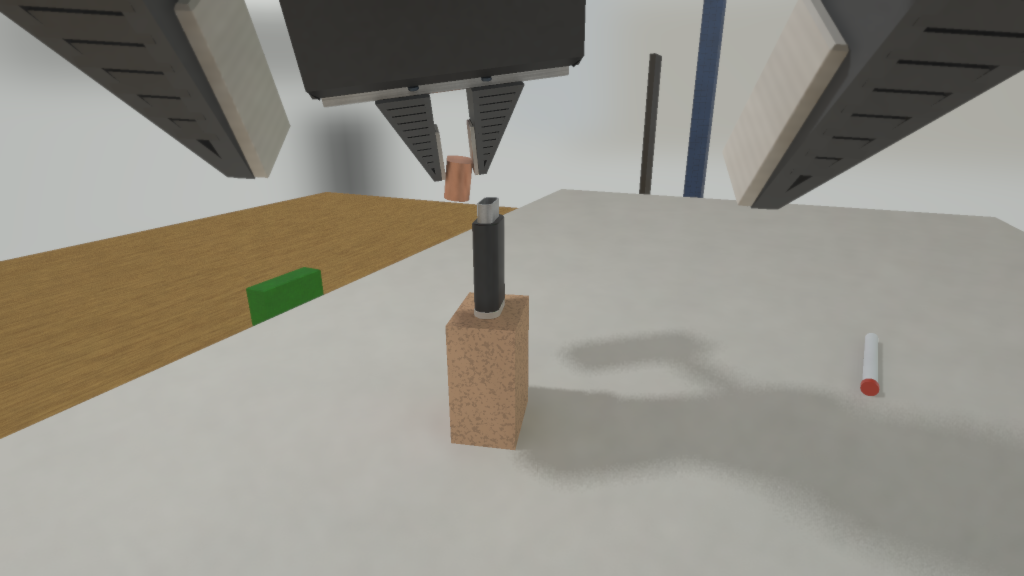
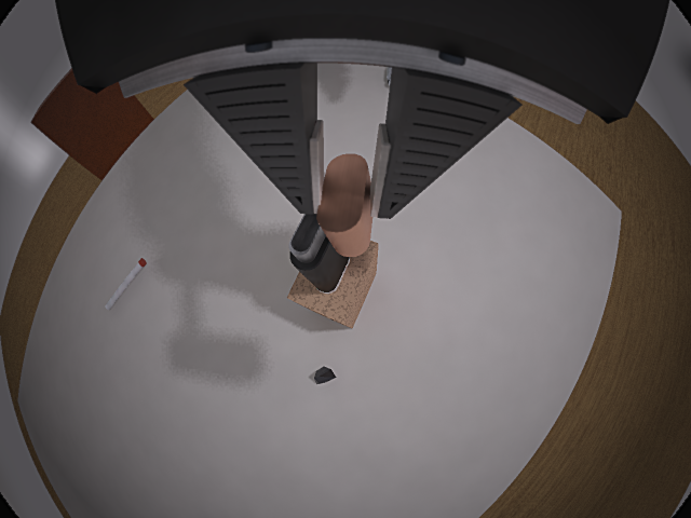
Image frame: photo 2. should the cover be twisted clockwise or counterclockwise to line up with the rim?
clockwise
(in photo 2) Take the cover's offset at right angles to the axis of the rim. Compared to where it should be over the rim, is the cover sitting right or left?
right
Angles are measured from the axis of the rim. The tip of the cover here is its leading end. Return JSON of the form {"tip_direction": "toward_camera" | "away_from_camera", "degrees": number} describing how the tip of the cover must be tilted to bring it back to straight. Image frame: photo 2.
{"tip_direction": "away_from_camera", "degrees": 4.6}
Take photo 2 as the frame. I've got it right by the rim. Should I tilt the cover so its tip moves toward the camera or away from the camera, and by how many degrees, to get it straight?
Tip away from the camera, 4.6°
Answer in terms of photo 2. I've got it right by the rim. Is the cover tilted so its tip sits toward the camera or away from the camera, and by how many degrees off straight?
Tip toward the camera, 4.6°
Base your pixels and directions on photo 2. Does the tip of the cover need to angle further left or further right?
Further left
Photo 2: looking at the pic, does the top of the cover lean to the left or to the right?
left
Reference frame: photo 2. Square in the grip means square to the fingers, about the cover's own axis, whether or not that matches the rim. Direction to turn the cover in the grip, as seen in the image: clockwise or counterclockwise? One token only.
counterclockwise
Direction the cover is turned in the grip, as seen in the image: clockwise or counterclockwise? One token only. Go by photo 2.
clockwise
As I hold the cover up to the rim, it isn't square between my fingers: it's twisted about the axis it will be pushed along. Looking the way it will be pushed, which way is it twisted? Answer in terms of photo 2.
Clockwise
